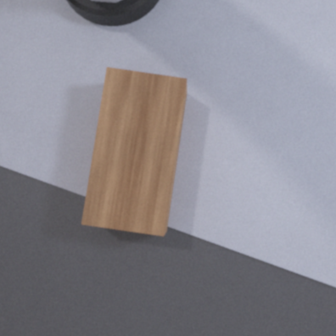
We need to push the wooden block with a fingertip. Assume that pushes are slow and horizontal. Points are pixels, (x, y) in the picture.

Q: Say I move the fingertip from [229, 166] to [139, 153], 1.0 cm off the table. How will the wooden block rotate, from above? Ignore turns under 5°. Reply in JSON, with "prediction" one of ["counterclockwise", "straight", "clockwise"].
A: {"prediction": "straight"}
